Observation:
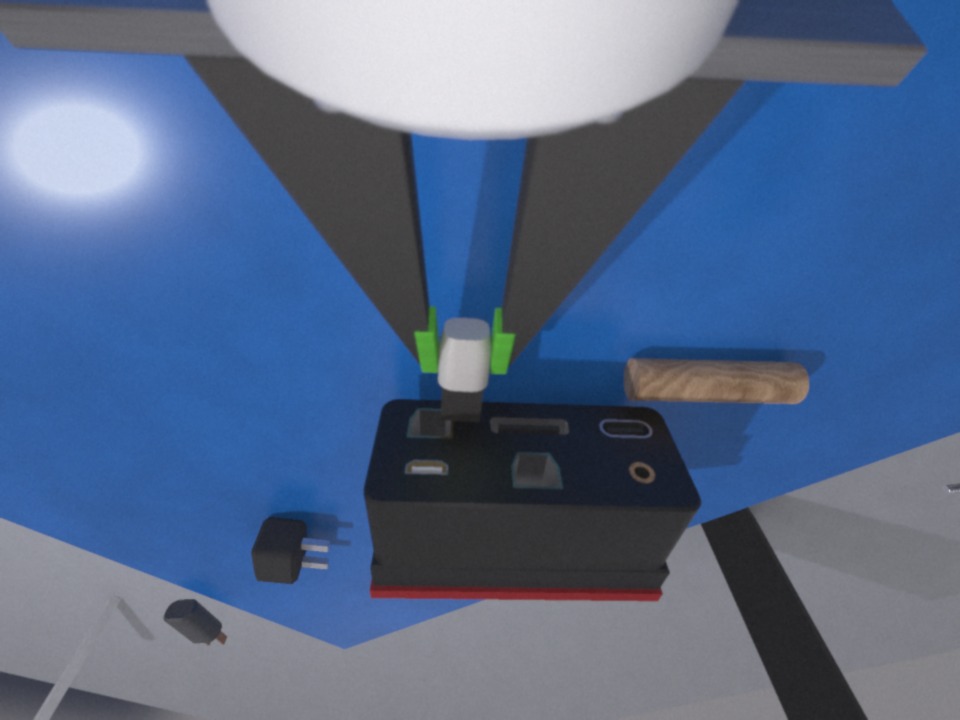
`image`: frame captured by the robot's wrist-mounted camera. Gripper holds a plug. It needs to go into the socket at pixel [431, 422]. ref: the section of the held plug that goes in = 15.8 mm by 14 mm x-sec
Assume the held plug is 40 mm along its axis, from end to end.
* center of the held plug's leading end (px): x=460, y=410
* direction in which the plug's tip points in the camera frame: [-0.09, 0.81, 0.58]
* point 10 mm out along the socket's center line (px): x=431, y=405
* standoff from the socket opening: 3 mm
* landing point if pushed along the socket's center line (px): x=460, y=415
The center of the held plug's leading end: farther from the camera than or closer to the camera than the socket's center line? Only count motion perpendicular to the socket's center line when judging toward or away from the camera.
farther
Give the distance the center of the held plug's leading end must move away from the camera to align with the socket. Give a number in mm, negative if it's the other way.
-4
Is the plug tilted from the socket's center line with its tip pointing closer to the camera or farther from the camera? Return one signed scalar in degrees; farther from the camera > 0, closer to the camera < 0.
-2
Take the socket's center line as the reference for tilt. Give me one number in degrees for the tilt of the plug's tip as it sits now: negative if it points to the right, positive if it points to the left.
+2°
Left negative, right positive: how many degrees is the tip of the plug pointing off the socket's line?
-2°
